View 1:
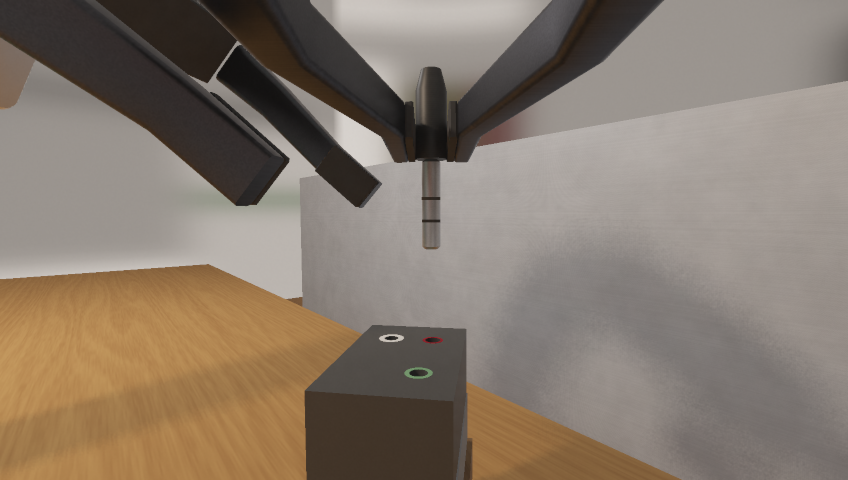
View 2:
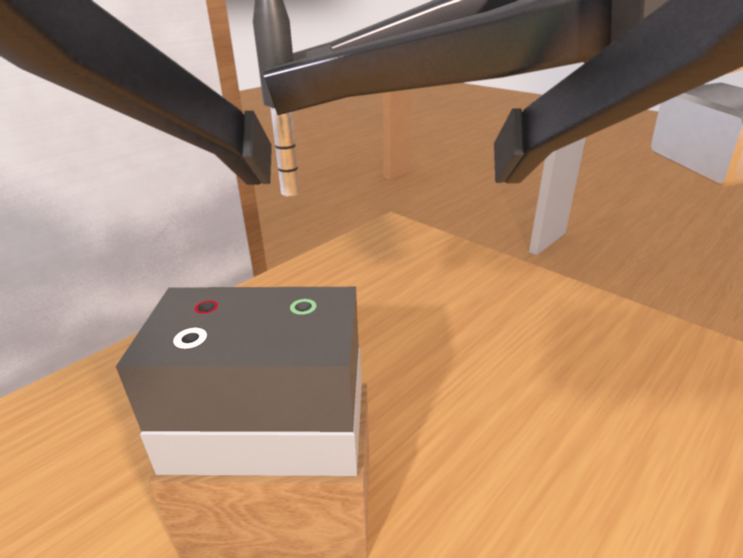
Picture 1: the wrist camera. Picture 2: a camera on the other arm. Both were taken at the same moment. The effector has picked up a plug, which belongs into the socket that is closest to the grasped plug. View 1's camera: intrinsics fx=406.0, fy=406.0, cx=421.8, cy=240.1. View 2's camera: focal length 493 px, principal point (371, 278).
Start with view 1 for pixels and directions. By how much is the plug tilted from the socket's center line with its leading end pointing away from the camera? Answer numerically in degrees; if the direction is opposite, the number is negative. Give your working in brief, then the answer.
Leading end at (431, 248)
50 mm back along its center line: (431, 98)
If it were straight, that would be at (431, 98)
The difference has a component of 0.0 px further from the camera
At about 0.85 px/mm, that's 0.0 / 0.85 = 0.0 mm
Its top leans asin(0.0 / 50) = 0° that way
So: 0

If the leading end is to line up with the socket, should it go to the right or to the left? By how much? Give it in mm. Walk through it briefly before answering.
Leading end at (431, 248), socket at (418, 373)
Gap along the axis ≈ 43.2 mm
Pushed straight in, it lands at (431, 373)
Its miss has a component of 12.8 px to the right
Scale that way ≈ 2.88 px/mm
Offset = 12.8 / 2.88 = 4.4 mm
So: 4.4 mm left
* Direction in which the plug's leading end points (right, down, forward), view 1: [0.00, 1.00, 0.07]
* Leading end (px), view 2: (291, 194)
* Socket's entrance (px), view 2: (303, 306)
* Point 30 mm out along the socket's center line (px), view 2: (295, 235)
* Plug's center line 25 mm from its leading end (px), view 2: (282, 119)
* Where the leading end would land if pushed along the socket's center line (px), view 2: (303, 299)
